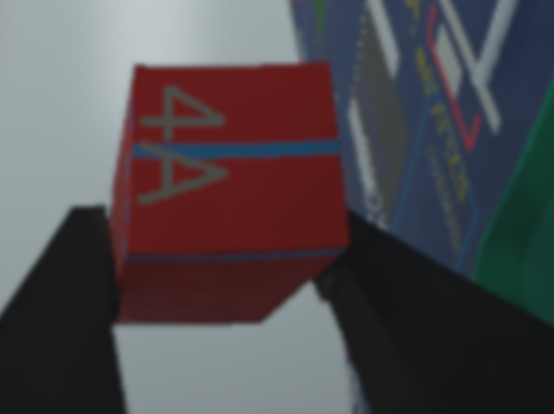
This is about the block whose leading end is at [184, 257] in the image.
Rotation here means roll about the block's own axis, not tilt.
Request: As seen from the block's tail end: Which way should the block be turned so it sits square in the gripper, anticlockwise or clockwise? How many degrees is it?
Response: 5° anticlockwise
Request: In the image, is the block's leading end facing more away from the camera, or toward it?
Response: away
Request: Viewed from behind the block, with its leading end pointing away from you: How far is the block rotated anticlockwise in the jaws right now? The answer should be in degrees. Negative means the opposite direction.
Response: -5
